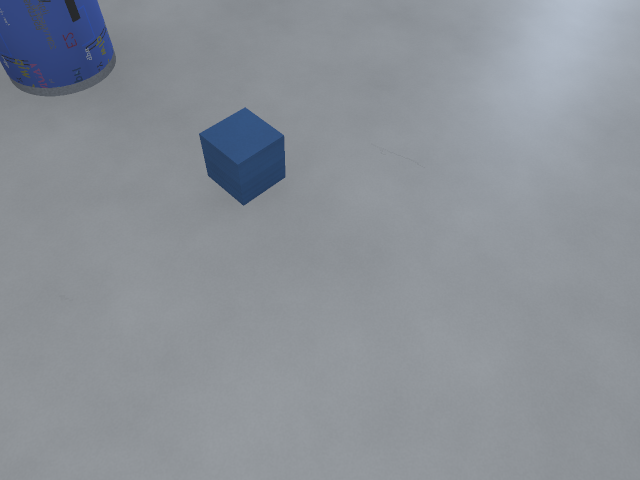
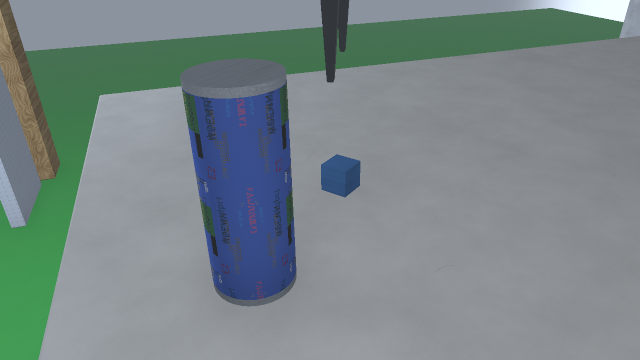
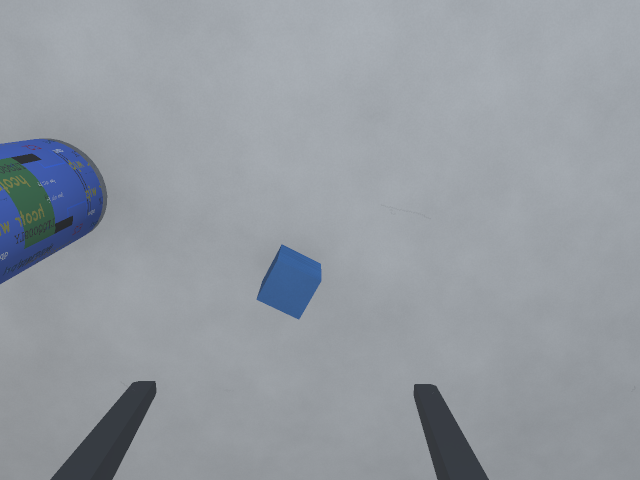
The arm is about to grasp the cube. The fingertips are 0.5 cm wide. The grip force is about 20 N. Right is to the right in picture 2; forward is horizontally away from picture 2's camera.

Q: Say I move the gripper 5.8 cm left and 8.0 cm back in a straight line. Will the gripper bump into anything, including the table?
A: Yes
